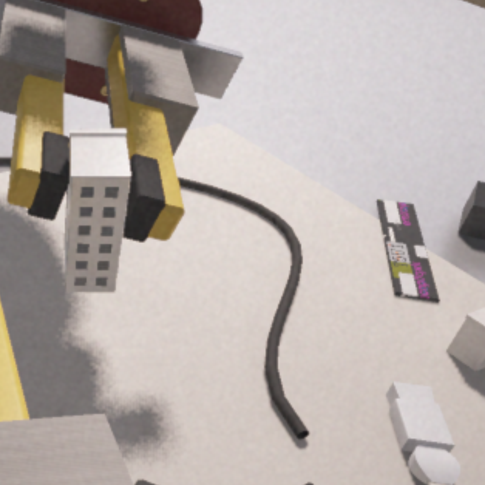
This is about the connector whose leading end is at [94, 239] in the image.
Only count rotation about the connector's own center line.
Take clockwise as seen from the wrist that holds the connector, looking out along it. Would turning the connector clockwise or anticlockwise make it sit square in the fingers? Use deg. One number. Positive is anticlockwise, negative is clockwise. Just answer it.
15.9
